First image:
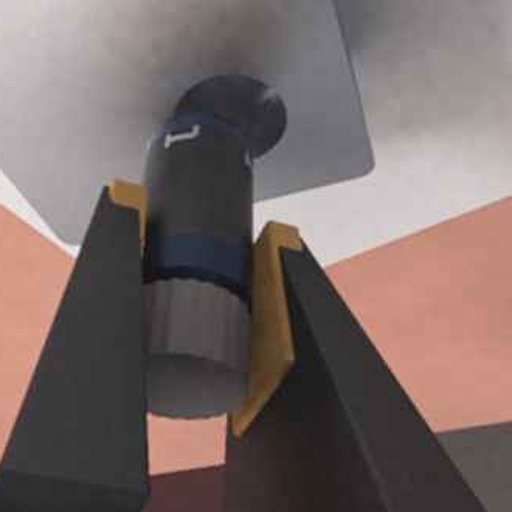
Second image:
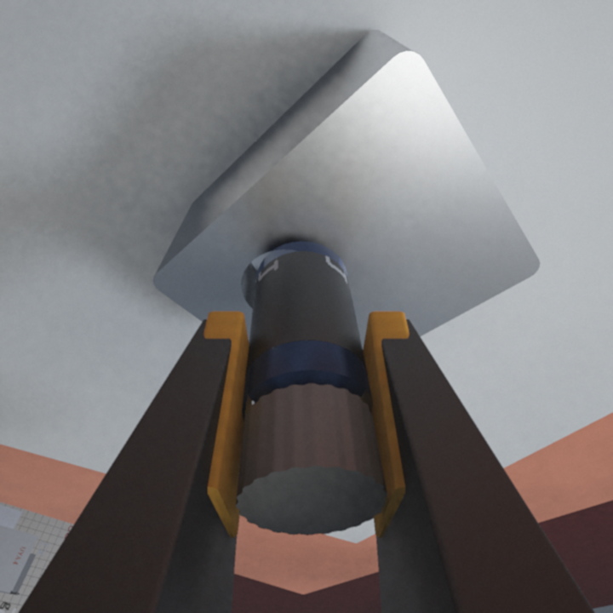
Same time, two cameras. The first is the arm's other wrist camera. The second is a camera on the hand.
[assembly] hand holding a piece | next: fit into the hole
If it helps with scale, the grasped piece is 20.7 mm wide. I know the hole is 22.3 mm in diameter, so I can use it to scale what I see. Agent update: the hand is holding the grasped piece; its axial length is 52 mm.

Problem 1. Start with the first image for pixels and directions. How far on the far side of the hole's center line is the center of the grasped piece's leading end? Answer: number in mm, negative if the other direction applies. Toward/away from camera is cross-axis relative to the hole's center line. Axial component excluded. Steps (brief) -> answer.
The first image: leading end at x=200, y=147, hole at x=230, y=121
The second image: leading end at x=301, y=276, hole at x=286, y=288
Let g be the gap along the axis, d the offset away from the first image's camera, and s the offset to the right in the first image
s ≈ -5.7 mm
In the first image it looks 4.9 mm out along the axis: 0.64 g + 0.77 d + 0.03 s = 4.9
In the second image it looks -3.1 mm out along the axis: 0.6 g - 0.72 d + 0.34 s = -3.1
Solving: g = 3.0 mm, d = 4.1 mm
Answer: 4.1
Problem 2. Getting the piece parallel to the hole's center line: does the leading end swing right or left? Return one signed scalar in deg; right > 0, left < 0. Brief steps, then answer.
Leading end at x=200, y=147
50 mm back along its center line: x=180, y=377
If it were straight, that would be at x=192, y=379
The difference has a component of 11.6 px left
At about 6.94 px/mm, that's 11.6 / 6.94 = 1.7 mm
Its tail end leans asin(1.7 / 50) = 2° that way, so its leading end points right
Answer: -2
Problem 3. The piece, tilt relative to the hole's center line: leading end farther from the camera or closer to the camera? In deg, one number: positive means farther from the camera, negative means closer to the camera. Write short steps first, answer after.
Leading end at x=200, y=147
50 mm back along its center line: x=180, y=377
If it were straight, that would be at x=192, y=379
The difference has a component of 2.0 px closer to the camera
At about 3.4 px/mm, that's 2.0 / 3.4 = 0.6 mm
Its tail end leans asin(0.6 / 50) = 1° that way, so its leading end points farther from the camera
Answer: 1
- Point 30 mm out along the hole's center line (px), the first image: x=231, y=239
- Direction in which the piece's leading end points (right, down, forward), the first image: [0.07, -0.71, 0.70]
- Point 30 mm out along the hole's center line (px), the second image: x=279, y=383
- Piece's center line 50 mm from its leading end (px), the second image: x=311, y=490
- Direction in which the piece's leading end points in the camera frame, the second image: [-0.04, -0.63, 0.77]
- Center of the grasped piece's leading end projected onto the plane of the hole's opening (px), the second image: x=301, y=268
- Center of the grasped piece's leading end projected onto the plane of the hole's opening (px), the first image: x=201, y=137
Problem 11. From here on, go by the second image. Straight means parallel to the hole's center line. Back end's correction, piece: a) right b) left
b
